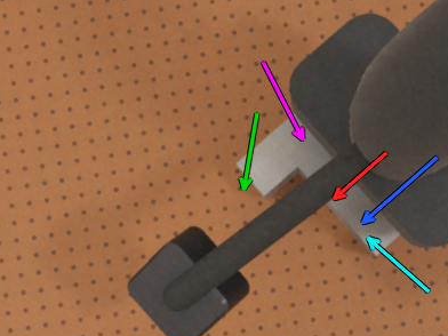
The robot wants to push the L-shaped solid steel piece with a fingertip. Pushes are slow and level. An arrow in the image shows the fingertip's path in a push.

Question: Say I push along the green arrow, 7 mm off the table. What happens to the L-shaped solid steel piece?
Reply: It slides, and turns counterclockwise by about 25° (seen from above).

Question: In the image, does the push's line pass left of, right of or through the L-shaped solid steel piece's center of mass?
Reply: Left of it

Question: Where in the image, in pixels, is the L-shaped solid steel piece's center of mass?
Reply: (322, 180)

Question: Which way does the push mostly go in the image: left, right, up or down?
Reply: down

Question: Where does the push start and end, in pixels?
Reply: From (256, 114) to (244, 188)
